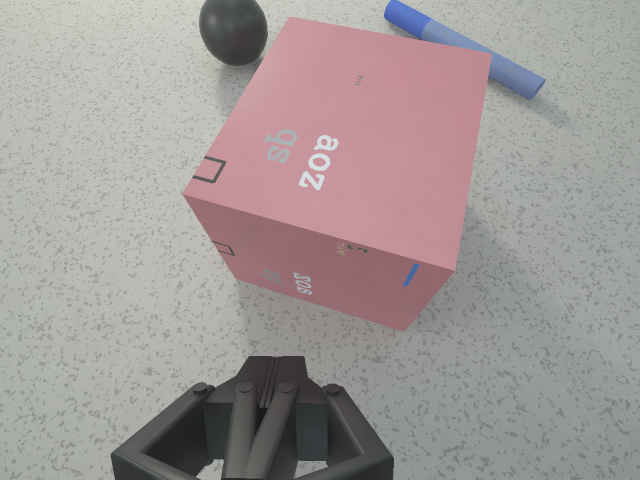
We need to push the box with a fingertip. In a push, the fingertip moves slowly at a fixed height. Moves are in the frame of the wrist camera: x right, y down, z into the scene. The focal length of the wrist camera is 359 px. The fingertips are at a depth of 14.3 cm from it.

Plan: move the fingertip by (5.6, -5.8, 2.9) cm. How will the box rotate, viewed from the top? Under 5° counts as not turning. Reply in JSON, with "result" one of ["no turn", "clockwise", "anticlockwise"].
{"result": "anticlockwise"}
